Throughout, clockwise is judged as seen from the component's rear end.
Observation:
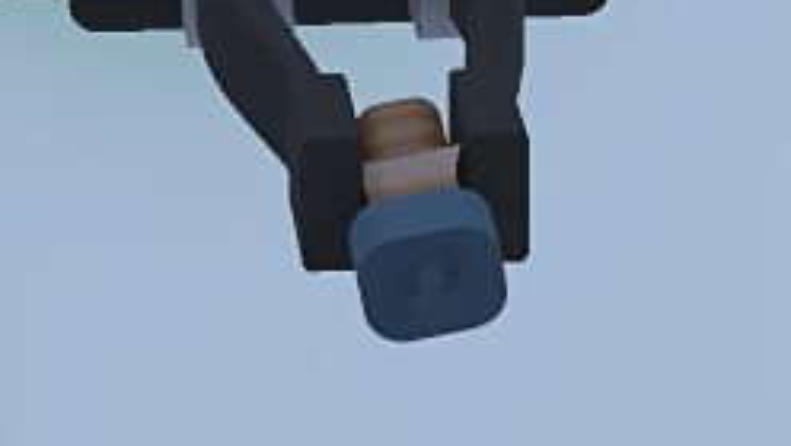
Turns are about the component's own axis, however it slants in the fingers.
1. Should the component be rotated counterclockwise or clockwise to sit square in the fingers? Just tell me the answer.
counterclockwise
